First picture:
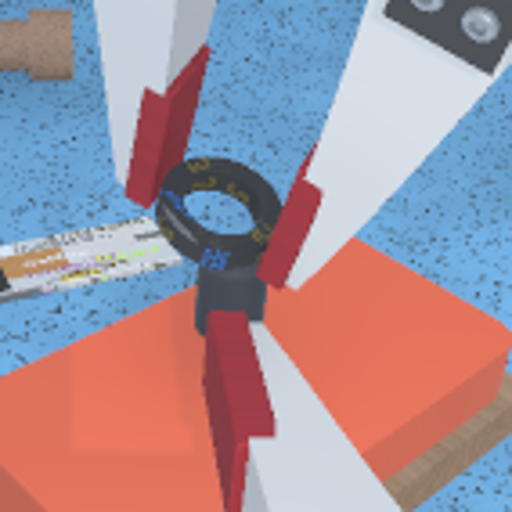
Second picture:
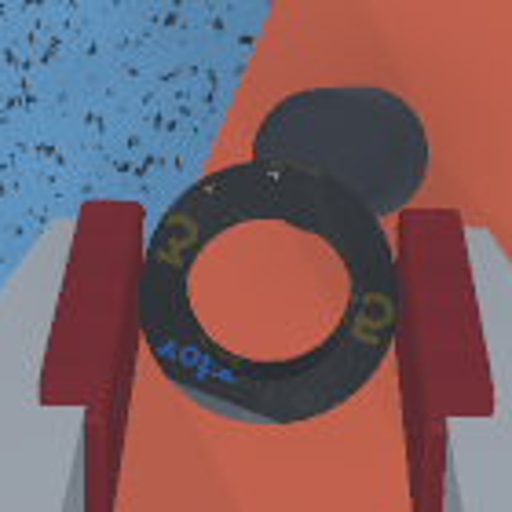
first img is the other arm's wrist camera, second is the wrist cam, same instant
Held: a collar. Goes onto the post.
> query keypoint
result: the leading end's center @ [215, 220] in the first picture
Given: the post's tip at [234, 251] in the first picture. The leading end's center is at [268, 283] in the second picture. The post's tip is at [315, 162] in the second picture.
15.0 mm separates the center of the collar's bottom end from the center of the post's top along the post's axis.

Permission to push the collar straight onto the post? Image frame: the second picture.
Not yet. Swing the collar's tail end 15° toward the top of the picture and 14° away from the viewer, pivoting on its leading end. Move the collar 11.2 mm toward the top of the picture and 4.3 mm toward the viewer. Then slide it straight on.
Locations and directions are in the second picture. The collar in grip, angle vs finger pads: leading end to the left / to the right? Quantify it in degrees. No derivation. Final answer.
0°
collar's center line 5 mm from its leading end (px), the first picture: [221, 205]
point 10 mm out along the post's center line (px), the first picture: [237, 215]
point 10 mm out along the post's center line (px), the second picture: [288, 167]
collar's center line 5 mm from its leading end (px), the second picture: [268, 297]
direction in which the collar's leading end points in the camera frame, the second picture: [0.01, -0.15, 0.99]
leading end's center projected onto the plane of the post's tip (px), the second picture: [309, 266]
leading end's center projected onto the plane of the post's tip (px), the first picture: [211, 277]
